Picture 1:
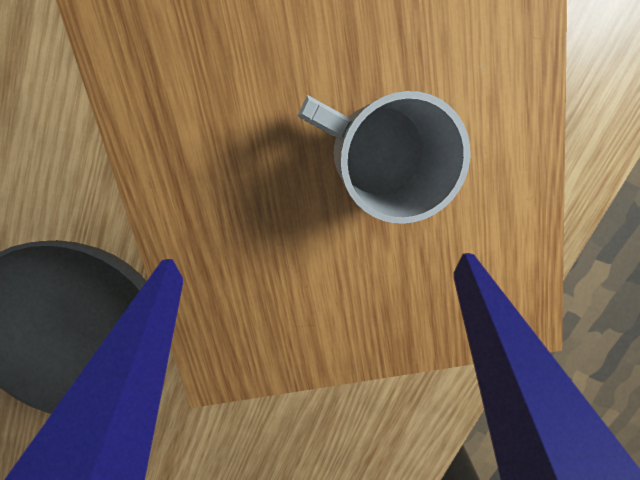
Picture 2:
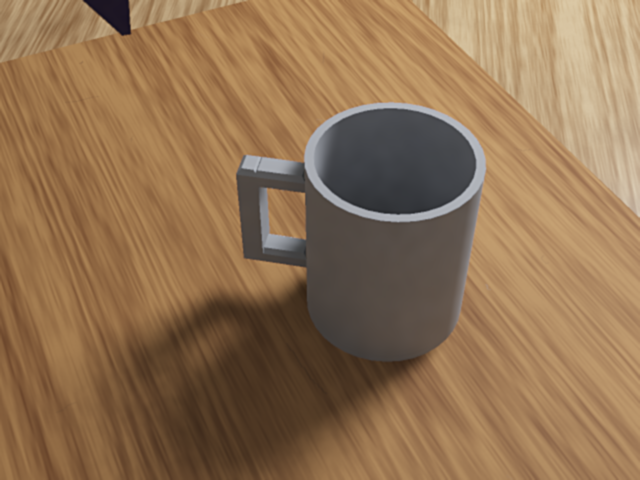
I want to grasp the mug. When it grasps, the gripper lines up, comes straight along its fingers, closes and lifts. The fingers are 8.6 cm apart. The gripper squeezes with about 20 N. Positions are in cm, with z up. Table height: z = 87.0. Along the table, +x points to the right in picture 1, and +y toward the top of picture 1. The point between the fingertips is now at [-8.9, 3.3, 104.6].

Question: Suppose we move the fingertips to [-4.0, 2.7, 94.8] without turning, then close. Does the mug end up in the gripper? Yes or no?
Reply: No

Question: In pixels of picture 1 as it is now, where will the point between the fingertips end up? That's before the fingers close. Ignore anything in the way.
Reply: [402, 215]
